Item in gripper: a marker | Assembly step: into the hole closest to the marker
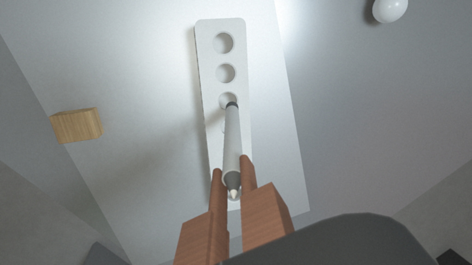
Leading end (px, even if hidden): (232, 107)
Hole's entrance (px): (228, 101)
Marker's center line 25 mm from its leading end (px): (232, 116)
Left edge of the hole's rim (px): (218, 102)
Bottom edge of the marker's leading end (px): (232, 112)
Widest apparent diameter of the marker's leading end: 11 px
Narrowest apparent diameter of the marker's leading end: 10 px
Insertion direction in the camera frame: [-0.19, -0.32, 0.93]
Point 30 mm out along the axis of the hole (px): (233, 108)
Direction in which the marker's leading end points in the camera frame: [-0.02, -0.43, 0.90]
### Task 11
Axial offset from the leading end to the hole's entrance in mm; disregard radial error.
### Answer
Can't tell exactly when looking along the axis: about 2 to 27 mm. A side view would settle it.
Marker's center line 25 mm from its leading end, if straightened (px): (237, 113)
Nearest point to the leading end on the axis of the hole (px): (229, 103)
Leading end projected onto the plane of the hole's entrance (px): (230, 105)
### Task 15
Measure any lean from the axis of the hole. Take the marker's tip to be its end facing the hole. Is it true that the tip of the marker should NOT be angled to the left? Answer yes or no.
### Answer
no
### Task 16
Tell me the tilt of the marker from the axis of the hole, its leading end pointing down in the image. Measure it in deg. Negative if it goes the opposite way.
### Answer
-6.1
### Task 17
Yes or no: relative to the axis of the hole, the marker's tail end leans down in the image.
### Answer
Yes
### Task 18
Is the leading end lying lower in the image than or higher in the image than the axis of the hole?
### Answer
Lower
